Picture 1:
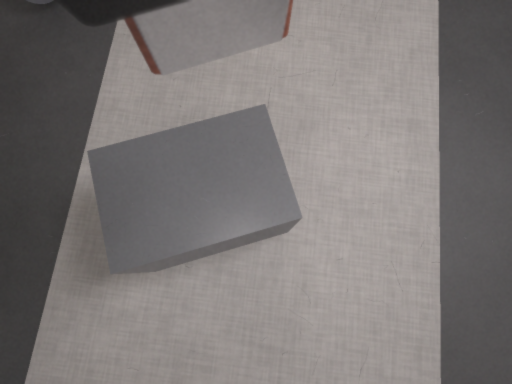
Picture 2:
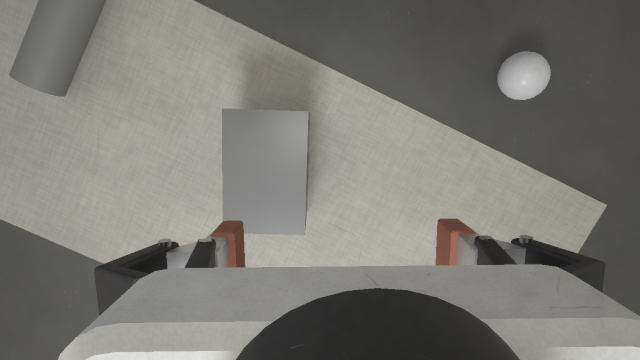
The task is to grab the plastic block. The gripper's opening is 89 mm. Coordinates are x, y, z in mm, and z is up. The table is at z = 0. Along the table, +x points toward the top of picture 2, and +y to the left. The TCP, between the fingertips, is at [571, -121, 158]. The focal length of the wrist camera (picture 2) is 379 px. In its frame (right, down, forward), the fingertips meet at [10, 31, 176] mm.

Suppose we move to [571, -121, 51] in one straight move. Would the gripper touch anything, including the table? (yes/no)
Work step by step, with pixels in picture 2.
Path of the gripper's tip: [340, 246] to [331, 198]
Height above the table: 158 mm to 51 mm
After 93 mm, a finger hits the plastic block at [269, 218].
Answer: yes

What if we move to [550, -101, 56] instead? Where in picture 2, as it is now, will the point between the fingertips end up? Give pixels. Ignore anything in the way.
[304, 227]

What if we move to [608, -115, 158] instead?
[328, 168]

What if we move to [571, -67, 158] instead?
[223, 247]

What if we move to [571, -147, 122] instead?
[382, 224]
